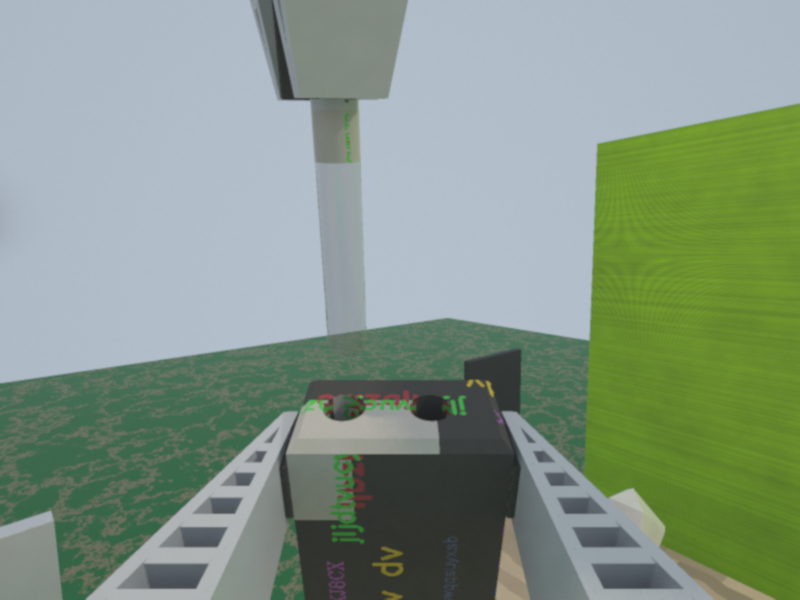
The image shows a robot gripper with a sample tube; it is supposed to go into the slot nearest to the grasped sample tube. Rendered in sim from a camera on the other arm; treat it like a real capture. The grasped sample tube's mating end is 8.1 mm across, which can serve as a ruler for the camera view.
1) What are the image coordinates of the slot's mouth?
[344, 407]

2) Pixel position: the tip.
[347, 346]

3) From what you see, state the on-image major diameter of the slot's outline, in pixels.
43

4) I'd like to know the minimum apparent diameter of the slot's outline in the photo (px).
26

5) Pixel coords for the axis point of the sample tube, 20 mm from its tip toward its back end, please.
[342, 255]

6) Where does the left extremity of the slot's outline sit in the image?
[322, 409]

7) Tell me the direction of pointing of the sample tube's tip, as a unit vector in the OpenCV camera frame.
[0.00, 0.92, 0.39]

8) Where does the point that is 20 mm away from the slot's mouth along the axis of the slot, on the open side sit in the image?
[339, 327]

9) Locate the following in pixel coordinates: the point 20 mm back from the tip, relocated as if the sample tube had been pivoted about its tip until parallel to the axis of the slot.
[342, 255]

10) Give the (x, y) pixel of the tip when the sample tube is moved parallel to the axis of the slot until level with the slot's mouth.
[350, 406]

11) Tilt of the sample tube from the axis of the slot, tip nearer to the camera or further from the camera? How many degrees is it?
0°

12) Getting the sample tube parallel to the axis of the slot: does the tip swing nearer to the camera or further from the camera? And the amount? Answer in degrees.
0°

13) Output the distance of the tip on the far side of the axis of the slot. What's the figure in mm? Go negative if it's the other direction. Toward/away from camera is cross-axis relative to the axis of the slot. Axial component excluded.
0.3
